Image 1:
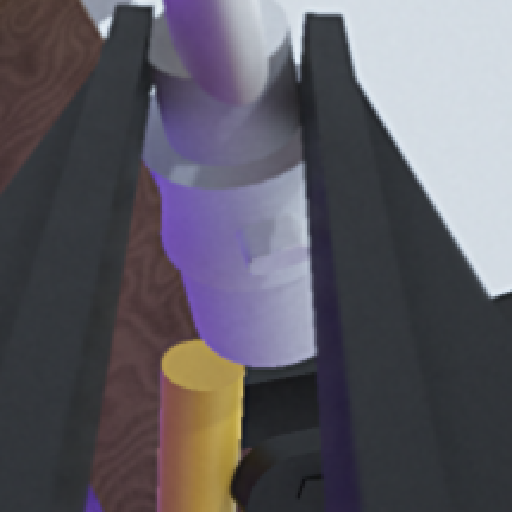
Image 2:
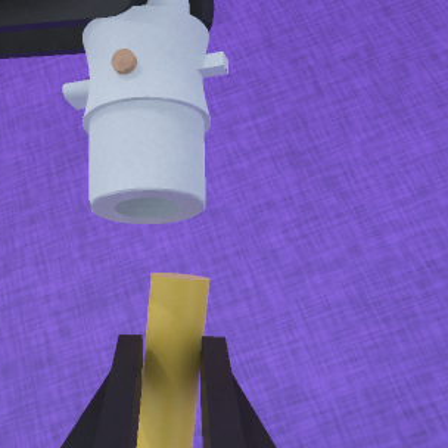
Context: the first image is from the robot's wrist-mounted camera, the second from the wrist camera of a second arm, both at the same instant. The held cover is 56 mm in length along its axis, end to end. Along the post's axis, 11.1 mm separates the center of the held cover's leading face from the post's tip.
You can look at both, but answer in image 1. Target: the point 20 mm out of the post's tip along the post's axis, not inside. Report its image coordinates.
[209, 224]
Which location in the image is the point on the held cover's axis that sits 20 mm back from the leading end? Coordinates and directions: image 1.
[247, 182]
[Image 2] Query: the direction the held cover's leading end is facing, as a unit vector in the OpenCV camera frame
[0.01, 0.99, -0.14]
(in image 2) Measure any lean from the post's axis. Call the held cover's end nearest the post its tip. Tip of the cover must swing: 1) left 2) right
1
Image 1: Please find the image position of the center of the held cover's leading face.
[273, 303]
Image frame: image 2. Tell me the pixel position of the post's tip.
[180, 276]
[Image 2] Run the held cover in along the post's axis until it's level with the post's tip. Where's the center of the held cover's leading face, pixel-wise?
[141, 275]
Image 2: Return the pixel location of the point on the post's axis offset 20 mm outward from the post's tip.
[191, 158]
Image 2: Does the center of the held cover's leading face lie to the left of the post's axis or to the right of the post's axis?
left
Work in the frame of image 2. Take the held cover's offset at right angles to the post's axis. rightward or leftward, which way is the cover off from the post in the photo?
leftward
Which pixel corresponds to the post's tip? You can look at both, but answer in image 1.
[202, 364]
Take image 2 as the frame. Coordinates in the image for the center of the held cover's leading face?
[147, 208]
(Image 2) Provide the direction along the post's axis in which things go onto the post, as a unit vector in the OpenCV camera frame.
[-0.09, 0.98, 0.17]
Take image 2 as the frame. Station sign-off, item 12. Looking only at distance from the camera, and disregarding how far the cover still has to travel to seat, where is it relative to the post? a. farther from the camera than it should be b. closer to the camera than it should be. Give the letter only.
b
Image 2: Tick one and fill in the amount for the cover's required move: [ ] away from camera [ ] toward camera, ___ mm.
Away from camera, 5.3 mm
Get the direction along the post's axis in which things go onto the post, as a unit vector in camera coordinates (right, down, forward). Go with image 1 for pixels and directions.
[-0.04, 0.93, 0.36]
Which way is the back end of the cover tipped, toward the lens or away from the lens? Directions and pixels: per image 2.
Away from the lens
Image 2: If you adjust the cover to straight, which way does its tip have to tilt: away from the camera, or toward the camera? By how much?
Away from the camera, 18 degrees
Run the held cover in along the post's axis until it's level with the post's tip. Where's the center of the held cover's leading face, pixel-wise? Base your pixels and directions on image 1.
[268, 381]
